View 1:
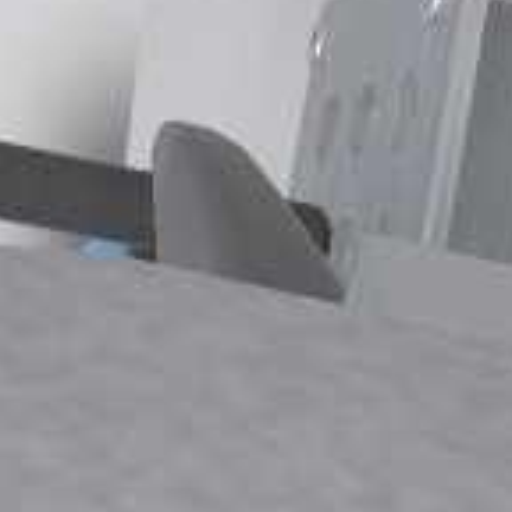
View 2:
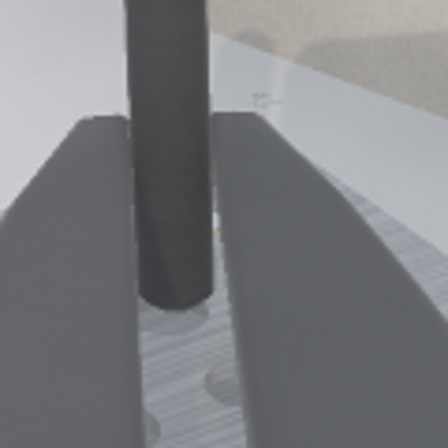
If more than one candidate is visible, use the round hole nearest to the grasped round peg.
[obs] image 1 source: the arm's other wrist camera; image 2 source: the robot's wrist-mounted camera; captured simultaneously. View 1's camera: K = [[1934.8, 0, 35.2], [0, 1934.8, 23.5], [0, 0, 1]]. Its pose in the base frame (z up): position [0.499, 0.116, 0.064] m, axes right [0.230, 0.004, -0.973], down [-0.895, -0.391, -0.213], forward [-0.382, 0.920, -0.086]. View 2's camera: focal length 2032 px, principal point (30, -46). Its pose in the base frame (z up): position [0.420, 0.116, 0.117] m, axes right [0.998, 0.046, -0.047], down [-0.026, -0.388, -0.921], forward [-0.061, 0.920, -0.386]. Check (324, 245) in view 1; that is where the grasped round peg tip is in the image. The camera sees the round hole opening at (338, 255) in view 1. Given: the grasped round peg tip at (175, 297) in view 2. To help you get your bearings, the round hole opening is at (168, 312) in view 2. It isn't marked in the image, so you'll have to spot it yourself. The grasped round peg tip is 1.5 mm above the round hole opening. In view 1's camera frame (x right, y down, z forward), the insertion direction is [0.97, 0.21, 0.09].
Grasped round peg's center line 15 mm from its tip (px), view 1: (161, 212)
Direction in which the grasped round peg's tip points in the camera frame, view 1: [0.98, 0.20, 0.09]
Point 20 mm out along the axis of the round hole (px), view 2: (163, 109)
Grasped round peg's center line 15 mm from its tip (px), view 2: (170, 146)
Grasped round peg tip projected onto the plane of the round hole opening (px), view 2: (175, 312)
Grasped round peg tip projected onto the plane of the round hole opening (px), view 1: (340, 249)
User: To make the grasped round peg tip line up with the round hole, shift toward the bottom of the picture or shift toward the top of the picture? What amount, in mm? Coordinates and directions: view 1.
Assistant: Down, 0.6 mm
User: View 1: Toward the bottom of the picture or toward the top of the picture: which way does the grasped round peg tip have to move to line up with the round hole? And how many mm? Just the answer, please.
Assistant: Down, 0.6 mm
